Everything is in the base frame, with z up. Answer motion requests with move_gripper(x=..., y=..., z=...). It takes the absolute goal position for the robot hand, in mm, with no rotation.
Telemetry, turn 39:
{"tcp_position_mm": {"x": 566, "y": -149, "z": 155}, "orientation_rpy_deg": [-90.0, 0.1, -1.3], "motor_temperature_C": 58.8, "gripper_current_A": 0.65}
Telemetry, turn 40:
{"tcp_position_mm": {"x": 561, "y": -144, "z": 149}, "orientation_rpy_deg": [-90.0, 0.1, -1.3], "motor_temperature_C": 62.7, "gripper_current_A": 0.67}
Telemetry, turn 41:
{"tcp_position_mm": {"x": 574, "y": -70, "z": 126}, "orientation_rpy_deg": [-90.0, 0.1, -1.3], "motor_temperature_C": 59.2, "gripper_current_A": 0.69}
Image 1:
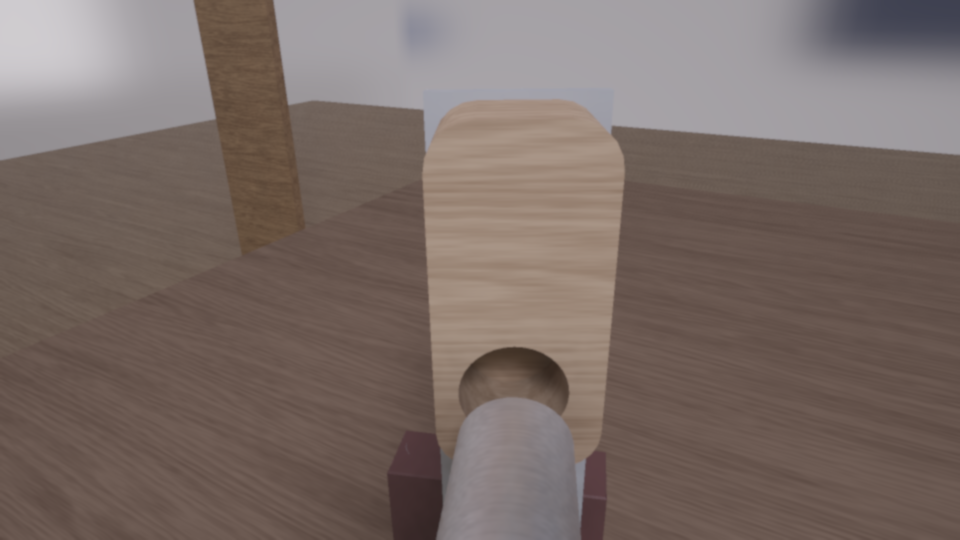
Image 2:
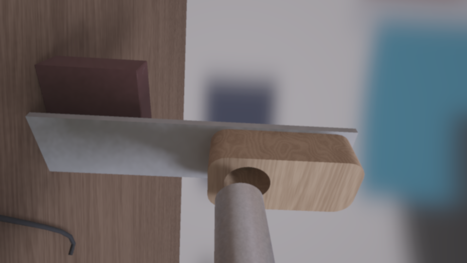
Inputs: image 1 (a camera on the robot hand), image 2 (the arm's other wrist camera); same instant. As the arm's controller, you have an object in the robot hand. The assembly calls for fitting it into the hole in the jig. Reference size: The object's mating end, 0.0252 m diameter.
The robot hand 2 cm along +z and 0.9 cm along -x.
move_gripper(x=565, y=-70, z=146)
